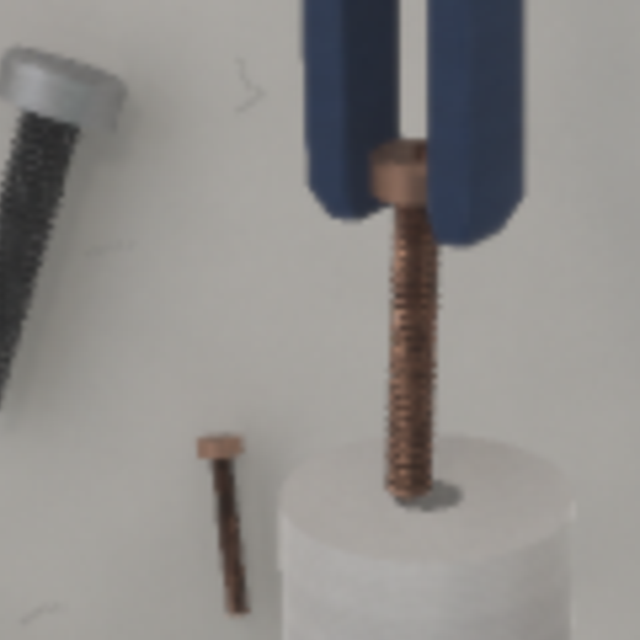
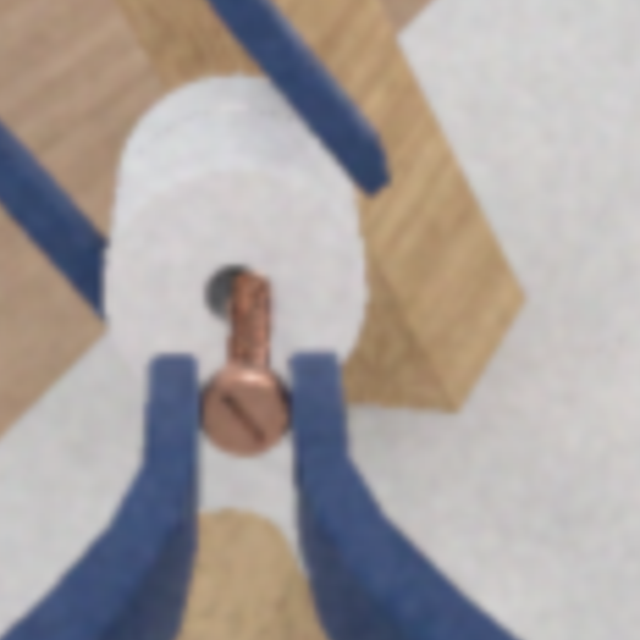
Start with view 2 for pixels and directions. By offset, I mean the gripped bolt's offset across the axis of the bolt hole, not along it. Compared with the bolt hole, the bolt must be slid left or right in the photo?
Left
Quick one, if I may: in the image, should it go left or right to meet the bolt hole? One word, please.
left
